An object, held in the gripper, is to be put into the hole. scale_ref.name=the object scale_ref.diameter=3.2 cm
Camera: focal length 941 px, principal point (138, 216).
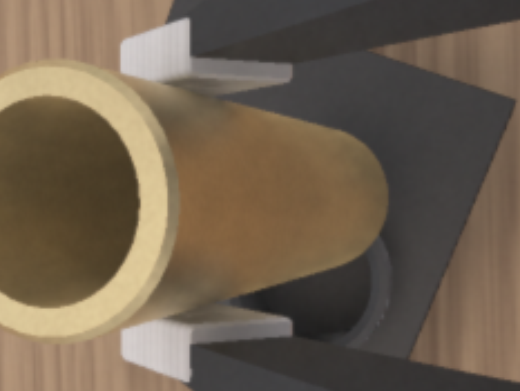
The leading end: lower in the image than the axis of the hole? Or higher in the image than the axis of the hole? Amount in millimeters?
20 mm higher

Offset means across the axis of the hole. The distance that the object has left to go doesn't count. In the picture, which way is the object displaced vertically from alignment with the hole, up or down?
Up

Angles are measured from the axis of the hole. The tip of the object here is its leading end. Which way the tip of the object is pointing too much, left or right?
It points too much to the right.

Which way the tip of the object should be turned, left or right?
It should be turned to the left.

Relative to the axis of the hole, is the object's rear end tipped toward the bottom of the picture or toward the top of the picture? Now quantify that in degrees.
0 degrees

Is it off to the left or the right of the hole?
right

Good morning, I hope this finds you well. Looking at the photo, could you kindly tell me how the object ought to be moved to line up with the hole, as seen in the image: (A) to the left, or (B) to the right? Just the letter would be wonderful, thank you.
A

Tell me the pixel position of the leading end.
(316, 198)

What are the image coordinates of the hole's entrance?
(300, 280)

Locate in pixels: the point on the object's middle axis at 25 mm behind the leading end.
(284, 198)

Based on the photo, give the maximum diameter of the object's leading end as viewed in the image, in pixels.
141

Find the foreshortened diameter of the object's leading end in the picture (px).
138

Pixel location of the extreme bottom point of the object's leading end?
(316, 268)

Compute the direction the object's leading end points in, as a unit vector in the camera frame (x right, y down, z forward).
[0.43, -0.02, 0.90]

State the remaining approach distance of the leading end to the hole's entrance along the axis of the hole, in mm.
Unclear when looking along the axis: about 1 to 25 mm. A side view would help.

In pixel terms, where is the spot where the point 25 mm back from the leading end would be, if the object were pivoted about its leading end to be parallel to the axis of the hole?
(295, 198)

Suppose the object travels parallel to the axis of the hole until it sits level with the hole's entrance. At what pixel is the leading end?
(325, 198)
